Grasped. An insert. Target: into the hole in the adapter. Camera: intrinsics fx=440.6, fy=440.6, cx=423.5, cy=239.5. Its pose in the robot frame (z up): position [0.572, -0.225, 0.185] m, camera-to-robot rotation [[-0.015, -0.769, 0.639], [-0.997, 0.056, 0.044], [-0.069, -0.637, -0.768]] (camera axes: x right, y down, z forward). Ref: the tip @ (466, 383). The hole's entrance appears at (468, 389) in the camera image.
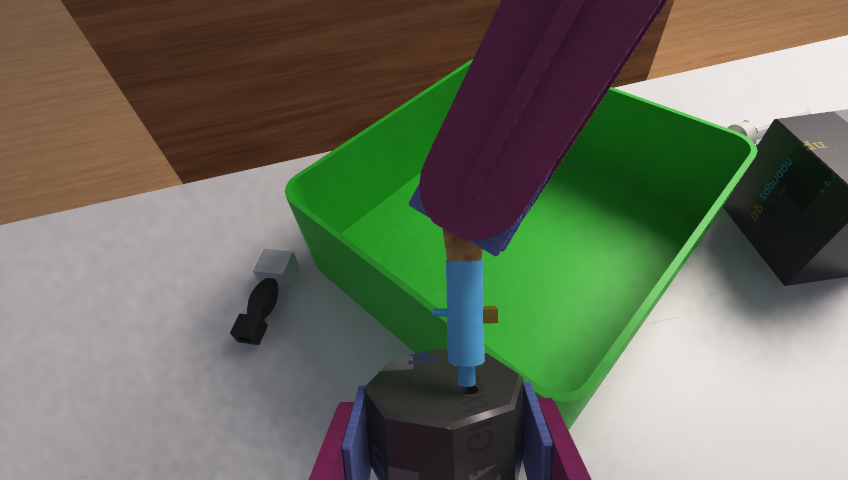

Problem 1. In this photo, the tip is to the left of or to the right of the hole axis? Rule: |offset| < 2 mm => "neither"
neither
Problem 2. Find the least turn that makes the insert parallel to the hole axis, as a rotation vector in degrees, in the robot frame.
[-1, -7, 1]
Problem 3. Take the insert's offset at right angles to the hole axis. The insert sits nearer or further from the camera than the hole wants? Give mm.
Nearer, 2.7 mm.
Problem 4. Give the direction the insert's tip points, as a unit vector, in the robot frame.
[-0.74, 0.03, -0.67]
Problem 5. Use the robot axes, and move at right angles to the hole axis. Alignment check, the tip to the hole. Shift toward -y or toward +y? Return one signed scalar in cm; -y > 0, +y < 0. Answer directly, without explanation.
0.06
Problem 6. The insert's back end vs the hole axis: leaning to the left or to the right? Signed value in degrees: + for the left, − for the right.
-1
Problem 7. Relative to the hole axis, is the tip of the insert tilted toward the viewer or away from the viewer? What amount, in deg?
Toward, 7 degrees
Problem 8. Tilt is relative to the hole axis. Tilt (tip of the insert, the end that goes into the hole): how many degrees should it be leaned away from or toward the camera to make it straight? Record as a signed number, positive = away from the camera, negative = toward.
7°
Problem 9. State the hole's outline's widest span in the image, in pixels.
20 px
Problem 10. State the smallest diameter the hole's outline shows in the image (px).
10 px
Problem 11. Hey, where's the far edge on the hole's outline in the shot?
(468, 384)
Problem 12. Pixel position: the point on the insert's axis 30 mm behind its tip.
(464, 254)
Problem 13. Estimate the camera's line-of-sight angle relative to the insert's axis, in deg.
70 degrees
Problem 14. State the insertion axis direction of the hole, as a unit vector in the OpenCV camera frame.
[0.05, 0.99, 0.16]
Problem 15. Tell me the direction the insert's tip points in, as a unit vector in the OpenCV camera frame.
[0.02, 1.00, 0.04]
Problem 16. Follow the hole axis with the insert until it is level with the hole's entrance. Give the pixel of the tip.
(466, 395)
